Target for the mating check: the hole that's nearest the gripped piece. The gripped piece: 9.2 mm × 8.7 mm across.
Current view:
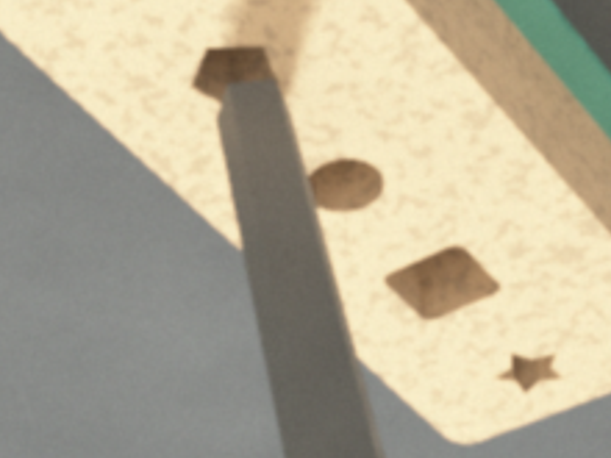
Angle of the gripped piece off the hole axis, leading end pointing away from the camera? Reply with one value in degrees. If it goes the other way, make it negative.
4
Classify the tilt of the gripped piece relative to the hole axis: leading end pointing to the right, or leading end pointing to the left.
left
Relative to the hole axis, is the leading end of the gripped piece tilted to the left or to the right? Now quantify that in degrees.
5° left
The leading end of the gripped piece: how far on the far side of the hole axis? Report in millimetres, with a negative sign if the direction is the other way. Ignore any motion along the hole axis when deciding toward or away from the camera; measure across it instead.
3
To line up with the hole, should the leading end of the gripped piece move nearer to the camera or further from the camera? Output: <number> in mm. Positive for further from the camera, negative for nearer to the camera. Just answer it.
-3
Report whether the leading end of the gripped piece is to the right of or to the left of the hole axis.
right
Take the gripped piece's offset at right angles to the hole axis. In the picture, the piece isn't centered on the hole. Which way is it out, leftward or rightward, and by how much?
Rightward, 2 mm
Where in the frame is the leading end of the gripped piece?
(252, 106)
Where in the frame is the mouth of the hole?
(234, 76)
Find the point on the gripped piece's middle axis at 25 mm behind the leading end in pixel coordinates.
(287, 251)
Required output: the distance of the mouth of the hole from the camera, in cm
17.5 cm
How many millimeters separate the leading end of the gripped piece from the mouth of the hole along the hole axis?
2 mm
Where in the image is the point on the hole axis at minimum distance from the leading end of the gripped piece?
(235, 87)
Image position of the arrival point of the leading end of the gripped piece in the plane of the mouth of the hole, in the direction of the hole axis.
(251, 95)
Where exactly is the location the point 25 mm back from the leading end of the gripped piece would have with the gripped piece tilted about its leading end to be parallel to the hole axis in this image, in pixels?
(267, 263)
